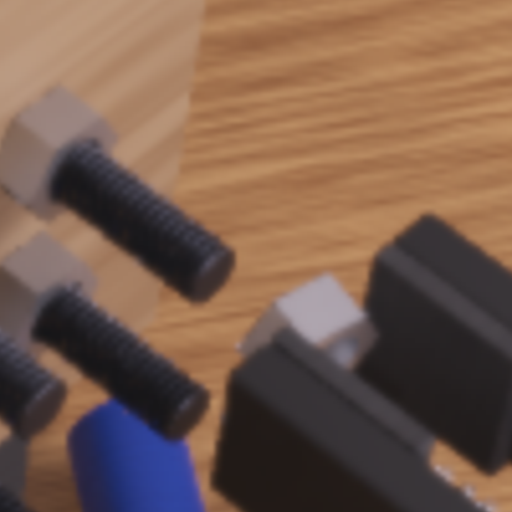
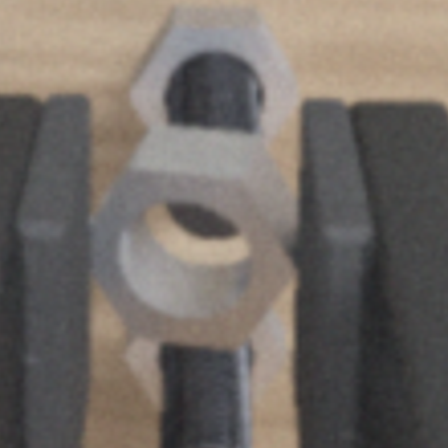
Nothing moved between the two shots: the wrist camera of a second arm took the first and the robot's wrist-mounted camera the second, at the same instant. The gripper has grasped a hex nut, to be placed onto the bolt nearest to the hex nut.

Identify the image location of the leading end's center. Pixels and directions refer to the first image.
(288, 318)
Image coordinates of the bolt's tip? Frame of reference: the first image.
(214, 278)
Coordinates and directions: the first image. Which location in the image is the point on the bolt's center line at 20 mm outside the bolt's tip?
(398, 419)
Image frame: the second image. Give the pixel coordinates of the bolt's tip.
(215, 195)
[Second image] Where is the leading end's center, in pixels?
(205, 210)
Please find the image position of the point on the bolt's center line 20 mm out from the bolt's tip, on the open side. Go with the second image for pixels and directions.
(217, 370)
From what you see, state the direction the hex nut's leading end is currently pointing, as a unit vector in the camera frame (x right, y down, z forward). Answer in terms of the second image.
[0.19, -0.36, 0.91]
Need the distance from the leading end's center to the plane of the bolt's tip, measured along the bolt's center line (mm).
8.3 mm
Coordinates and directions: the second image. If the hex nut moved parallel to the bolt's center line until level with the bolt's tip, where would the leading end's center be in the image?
(205, 149)
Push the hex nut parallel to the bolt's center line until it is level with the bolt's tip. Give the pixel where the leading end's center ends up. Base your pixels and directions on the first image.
(213, 260)
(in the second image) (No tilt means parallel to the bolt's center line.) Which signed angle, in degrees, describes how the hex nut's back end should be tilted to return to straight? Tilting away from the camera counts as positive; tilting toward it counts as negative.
-5°
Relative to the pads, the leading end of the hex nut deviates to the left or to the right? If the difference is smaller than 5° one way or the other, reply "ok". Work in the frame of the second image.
right
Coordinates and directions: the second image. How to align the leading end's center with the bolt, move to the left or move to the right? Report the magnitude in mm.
right, 0.5 mm
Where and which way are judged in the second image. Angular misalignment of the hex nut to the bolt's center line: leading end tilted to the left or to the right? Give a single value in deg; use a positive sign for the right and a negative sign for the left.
11
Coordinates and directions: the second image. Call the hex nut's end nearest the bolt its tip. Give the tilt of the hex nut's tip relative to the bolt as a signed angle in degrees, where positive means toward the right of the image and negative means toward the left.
+11°
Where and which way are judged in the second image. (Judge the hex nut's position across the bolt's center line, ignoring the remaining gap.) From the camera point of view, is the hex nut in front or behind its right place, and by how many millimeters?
In front, 2.8 mm
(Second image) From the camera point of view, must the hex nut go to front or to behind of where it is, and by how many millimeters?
To behind, 2.8 mm
